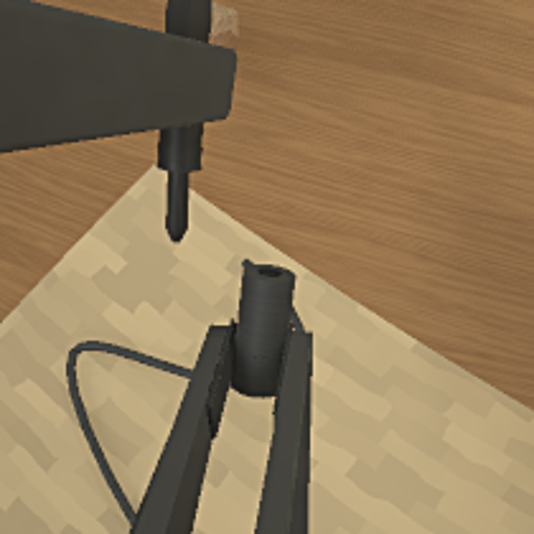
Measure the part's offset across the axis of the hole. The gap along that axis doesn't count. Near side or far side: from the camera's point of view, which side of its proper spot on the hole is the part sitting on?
Far side
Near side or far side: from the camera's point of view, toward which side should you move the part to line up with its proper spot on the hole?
Near side
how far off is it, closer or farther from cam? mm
farther, 5.2 mm
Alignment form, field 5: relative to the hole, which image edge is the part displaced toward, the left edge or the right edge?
Left edge
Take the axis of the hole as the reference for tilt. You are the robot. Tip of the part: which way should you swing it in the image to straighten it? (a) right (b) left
b
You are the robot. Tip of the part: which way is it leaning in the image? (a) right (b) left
a
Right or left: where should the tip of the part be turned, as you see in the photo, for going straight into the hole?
left
